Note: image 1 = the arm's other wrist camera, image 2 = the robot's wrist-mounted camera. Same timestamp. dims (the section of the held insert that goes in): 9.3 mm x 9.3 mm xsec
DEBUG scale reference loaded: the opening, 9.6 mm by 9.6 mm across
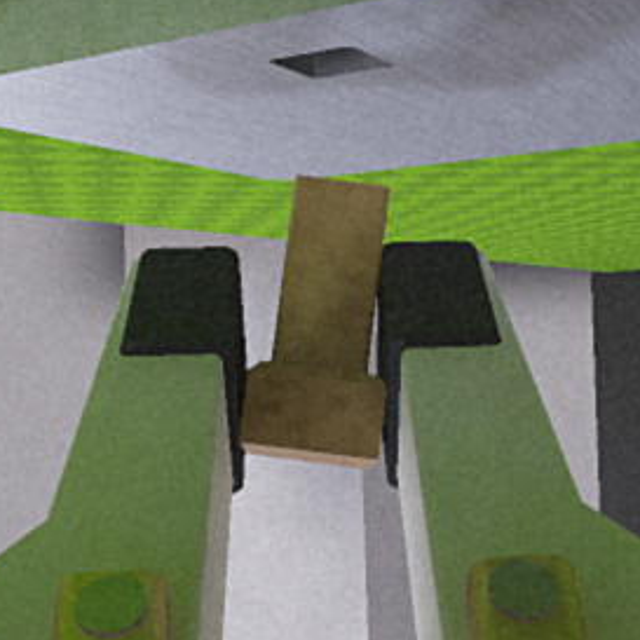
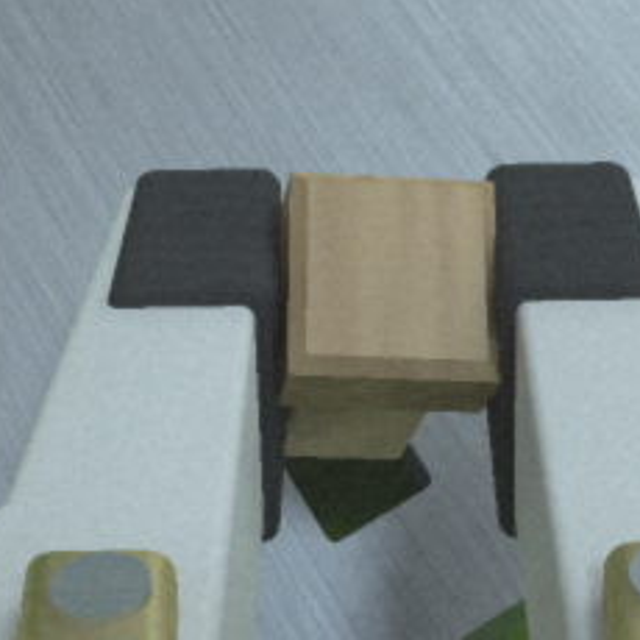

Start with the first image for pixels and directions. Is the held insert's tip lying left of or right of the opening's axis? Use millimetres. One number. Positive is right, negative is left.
0.6
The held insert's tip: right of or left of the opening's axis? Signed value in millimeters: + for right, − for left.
0.6
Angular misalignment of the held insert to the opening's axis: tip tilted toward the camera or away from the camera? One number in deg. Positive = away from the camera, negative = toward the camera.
5
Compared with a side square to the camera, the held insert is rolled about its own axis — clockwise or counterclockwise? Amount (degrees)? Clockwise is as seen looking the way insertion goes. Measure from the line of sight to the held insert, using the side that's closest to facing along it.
0°
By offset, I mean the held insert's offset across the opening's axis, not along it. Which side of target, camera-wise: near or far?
Far.
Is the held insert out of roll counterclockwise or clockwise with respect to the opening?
clockwise
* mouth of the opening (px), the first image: (331, 63)
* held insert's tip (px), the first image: (341, 191)
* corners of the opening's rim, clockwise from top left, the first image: (265, 60), (350, 45), (395, 65), (314, 79)
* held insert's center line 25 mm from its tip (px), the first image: (310, 437)
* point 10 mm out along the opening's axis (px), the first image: (335, 162)
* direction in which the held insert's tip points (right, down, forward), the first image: [0.12, -0.99, 0.11]
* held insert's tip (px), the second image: (339, 394)
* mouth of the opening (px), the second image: (352, 463)
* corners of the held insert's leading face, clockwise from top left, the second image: (277, 330), (400, 335), (402, 459), (275, 455)
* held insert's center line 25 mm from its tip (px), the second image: (391, 281)
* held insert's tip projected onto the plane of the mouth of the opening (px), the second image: (344, 453)
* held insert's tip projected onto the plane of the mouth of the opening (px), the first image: (337, 65)
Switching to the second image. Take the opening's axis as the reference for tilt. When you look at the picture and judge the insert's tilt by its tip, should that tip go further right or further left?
The tip should go further right.
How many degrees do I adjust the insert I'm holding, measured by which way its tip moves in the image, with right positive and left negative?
9°
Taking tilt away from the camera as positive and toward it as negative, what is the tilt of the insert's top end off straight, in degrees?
-6°
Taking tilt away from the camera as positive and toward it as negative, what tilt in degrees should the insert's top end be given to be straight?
+6°
